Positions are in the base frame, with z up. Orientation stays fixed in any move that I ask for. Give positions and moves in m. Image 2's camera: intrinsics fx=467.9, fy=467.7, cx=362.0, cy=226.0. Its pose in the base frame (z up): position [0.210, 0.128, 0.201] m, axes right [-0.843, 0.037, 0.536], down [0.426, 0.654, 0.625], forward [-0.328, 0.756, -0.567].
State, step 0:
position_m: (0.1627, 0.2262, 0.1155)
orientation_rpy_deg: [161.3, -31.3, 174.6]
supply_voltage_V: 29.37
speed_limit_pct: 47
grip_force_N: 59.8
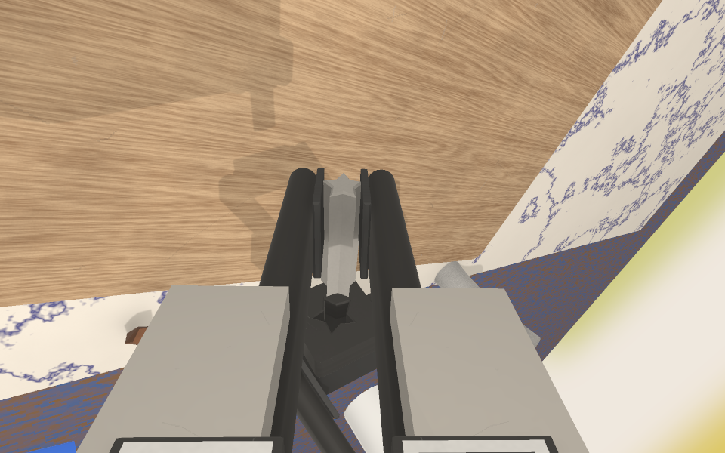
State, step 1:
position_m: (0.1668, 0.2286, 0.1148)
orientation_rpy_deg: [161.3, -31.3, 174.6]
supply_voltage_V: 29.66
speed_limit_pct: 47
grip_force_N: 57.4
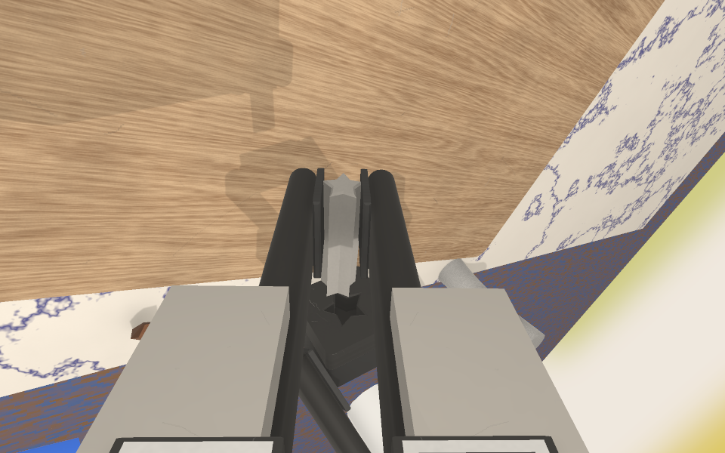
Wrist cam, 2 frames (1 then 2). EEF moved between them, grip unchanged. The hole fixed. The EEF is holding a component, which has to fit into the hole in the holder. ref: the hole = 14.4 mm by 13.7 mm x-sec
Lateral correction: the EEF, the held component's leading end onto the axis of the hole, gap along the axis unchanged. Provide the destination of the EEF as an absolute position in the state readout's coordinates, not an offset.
(0.1645, 0.2288, 0.1159)
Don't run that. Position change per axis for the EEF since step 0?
(0.0041, 0.0024, -0.0007)
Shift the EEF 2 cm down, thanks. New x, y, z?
(0.1668, 0.2286, 0.0948)
